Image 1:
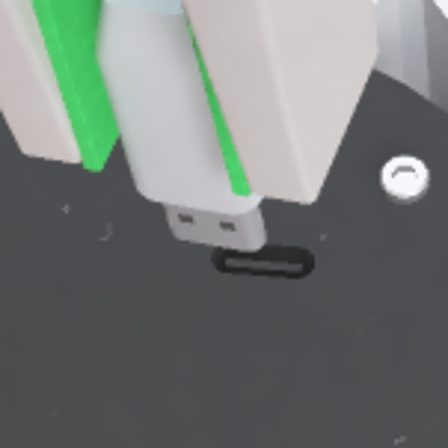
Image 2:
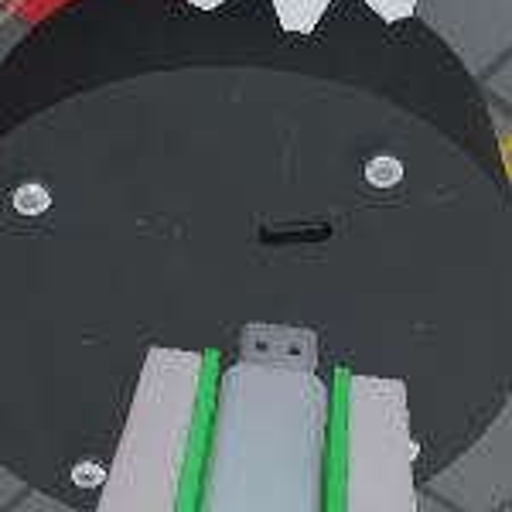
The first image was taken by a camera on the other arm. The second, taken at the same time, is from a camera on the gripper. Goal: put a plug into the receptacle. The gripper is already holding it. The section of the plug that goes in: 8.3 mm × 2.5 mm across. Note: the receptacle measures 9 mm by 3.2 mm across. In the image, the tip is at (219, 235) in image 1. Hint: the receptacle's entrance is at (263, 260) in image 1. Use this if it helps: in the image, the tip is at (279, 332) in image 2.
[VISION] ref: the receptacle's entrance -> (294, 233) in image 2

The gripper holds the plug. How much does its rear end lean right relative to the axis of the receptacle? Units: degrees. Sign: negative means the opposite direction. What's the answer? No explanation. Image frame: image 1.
-4
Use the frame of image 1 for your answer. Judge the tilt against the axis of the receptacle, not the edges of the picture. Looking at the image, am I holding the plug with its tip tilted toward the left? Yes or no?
No
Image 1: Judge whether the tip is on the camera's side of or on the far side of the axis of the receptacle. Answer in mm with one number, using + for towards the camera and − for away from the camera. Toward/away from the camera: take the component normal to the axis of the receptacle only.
+3.2
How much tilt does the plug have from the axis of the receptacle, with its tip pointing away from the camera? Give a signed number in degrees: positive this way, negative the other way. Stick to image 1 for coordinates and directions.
-5
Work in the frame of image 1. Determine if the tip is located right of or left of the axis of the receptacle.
Left
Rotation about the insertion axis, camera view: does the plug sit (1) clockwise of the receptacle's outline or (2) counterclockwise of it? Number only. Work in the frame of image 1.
1
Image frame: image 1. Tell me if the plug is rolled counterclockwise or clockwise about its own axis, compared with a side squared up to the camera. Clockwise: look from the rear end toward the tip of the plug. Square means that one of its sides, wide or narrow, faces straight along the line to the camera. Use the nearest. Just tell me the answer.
Clockwise
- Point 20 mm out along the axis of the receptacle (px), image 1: (242, 125)
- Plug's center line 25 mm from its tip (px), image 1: (163, 36)
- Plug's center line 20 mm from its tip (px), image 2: (260, 508)
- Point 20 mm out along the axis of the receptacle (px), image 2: (297, 387)
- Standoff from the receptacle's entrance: 9.9 mm
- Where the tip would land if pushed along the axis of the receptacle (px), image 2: (279, 261)
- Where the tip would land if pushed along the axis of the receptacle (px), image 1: (229, 298)
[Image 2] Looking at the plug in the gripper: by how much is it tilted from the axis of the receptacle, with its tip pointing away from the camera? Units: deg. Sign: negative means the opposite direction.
+3
